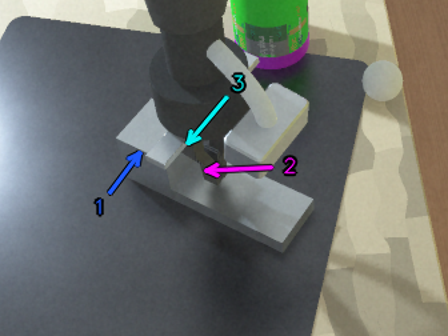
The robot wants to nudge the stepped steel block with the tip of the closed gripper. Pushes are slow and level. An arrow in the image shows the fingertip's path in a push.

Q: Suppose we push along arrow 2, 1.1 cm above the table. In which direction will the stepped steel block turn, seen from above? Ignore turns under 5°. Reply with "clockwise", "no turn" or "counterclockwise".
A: clockwise
